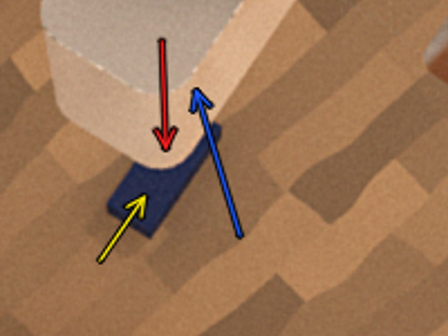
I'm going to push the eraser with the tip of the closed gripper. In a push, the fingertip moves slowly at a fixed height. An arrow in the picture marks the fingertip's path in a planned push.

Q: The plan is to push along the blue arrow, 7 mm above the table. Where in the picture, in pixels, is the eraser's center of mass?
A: (164, 169)

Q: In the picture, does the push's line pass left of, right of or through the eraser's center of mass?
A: Right of it

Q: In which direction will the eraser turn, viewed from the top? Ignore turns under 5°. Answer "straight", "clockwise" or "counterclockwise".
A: counterclockwise
